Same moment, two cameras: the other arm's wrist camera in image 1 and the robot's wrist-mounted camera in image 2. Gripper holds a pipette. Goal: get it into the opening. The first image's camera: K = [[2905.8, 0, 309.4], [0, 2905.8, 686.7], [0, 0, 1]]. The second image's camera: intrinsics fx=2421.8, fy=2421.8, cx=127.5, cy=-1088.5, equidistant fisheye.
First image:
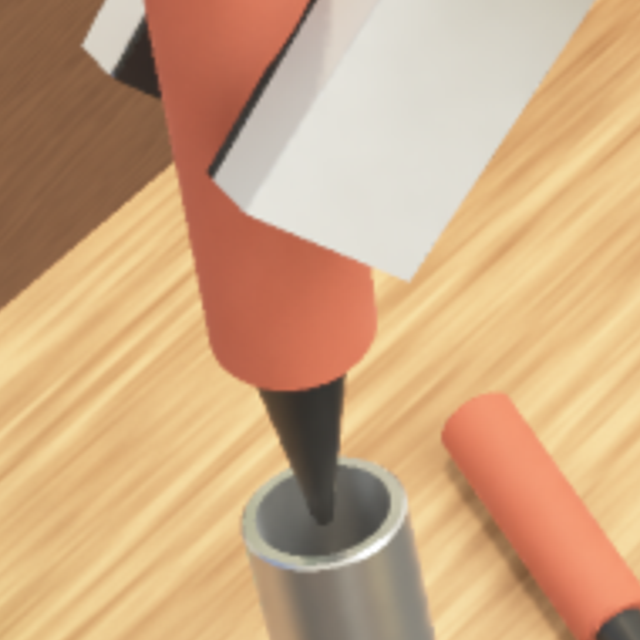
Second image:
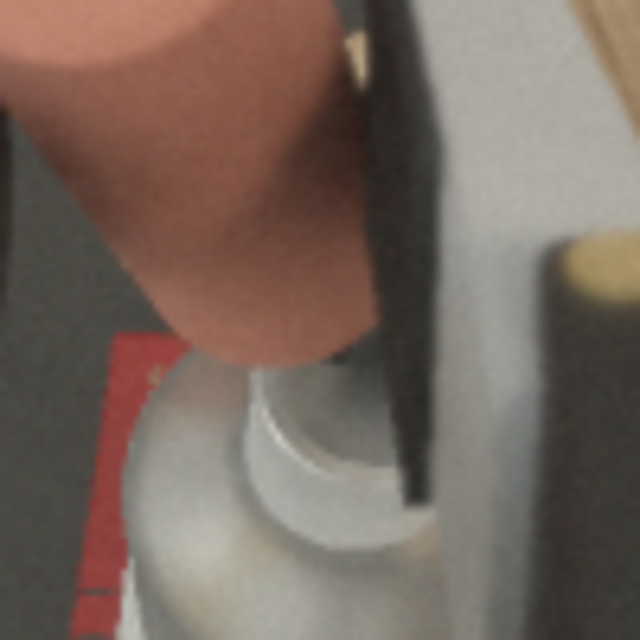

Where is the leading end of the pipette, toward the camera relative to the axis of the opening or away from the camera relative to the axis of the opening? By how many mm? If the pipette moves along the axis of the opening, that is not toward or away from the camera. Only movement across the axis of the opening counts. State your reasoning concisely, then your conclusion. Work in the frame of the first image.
The first image: leading end at [323, 517], opening at [322, 510]
The second image: leading end at [334, 350], opening at [380, 371]
Let g be the gap along the axis, d the offset away from the first image's camera, and s the offset to the right in the first image
s ≈ -0.2 mm
In the first image it looks -0.7 mm out along the axis: 0.77 g + 0.64 d = -0.7
In the second image it looks -3.8 mm across the axis (right is positive): 1.0 d - 0.01 s = -3.8
Solving: g = 2.3 mm, d = -3.8 mm
Answer: Toward, 3.8 mm
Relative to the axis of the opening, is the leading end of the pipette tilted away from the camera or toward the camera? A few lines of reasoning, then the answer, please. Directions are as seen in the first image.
If it were straight, the pipette would be seen about 50° from end-on
It's seen about 40° from end-on
Its back end leans 50 - 40 = 10° toward the camera, so its leading end points away from the camera
Answer: Away
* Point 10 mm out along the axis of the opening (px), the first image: [307, 442]
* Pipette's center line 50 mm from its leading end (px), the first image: [271, 189]
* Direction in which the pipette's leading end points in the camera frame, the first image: [0.10, 0.59, 0.80]
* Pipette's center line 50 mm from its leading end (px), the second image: [226, 152]
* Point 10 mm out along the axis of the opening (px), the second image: [390, 341]
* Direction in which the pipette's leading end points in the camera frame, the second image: [0.20, 0.73, 0.65]
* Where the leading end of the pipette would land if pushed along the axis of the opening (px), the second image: [333, 356]
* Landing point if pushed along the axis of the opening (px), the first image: [326, 532]
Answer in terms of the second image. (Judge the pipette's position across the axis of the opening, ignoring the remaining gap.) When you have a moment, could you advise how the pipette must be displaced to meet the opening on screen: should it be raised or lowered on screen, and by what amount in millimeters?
Lowered, 1.4 mm
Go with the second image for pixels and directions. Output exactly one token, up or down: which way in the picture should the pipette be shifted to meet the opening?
down
